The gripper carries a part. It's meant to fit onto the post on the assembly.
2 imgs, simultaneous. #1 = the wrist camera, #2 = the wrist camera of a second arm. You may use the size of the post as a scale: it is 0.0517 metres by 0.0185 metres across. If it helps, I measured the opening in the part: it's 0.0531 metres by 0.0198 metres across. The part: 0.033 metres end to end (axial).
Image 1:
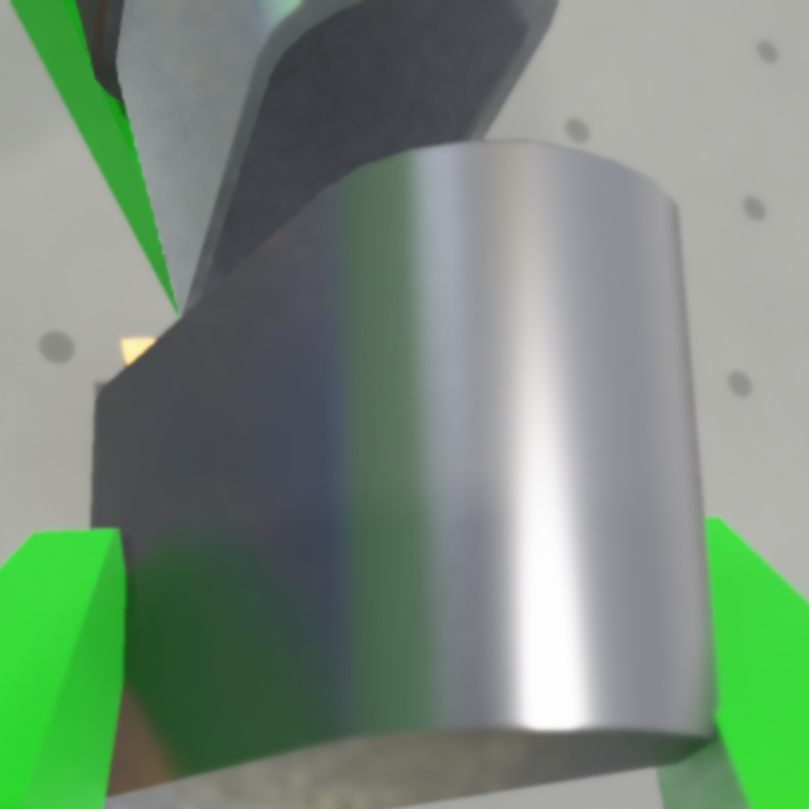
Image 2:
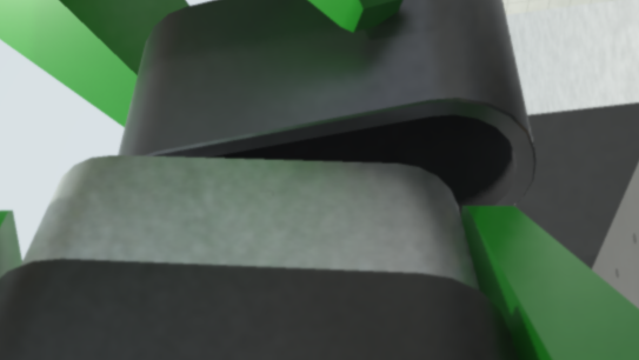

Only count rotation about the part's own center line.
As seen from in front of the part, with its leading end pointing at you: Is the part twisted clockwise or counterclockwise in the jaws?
counterclockwise
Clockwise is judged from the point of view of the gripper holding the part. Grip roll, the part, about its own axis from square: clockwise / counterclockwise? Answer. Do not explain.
clockwise
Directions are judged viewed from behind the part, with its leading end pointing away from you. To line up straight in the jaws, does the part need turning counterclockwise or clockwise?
counterclockwise
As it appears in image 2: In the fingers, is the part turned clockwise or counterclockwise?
counterclockwise
